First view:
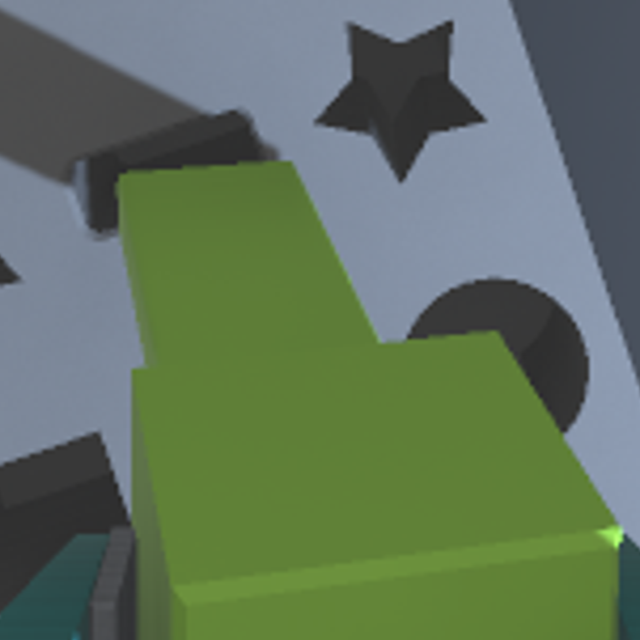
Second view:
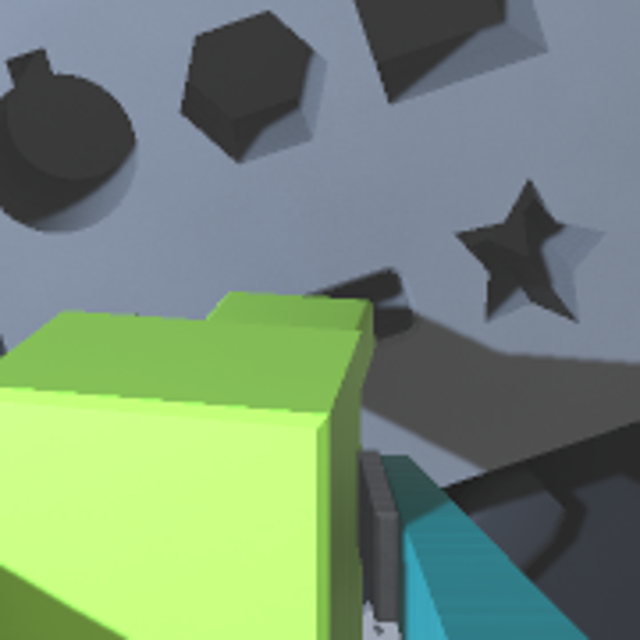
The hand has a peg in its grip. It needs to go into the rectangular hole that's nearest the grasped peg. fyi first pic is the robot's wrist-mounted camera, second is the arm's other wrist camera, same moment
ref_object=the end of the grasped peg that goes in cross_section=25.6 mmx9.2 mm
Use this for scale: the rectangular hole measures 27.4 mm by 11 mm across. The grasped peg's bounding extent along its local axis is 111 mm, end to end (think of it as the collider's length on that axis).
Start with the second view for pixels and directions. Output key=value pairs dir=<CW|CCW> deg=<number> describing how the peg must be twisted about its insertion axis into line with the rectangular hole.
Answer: dir=CCW deg=19

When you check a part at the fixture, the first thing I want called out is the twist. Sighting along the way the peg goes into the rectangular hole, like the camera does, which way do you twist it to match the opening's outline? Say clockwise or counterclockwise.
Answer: counterclockwise

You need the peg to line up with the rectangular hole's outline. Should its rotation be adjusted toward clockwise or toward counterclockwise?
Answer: It should be adjusted toward counterclockwise.

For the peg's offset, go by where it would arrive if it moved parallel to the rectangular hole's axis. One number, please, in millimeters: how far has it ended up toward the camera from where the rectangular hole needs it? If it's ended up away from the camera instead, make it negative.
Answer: +3.4 mm

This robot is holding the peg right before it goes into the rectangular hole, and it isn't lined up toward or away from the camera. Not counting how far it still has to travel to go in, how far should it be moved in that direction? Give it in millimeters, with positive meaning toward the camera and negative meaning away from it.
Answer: -3.4 mm

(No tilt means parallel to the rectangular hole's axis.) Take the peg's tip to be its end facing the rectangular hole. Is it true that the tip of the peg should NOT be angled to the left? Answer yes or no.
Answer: no

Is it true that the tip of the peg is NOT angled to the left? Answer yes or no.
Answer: yes

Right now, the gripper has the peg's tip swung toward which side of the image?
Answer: Right

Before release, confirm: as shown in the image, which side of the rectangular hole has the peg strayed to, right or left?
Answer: Left

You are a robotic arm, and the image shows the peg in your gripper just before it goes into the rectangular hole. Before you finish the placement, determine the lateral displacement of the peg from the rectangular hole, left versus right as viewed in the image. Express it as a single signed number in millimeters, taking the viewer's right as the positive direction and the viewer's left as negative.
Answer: -5.7 mm

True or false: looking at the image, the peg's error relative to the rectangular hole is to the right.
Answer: False

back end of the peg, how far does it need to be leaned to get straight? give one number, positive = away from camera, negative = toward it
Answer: +10°

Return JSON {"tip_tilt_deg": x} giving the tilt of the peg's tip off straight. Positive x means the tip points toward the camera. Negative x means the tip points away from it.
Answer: {"tip_tilt_deg": -10}

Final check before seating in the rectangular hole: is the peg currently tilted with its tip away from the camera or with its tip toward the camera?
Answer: It is tilted with its tip 10° away from the camera.
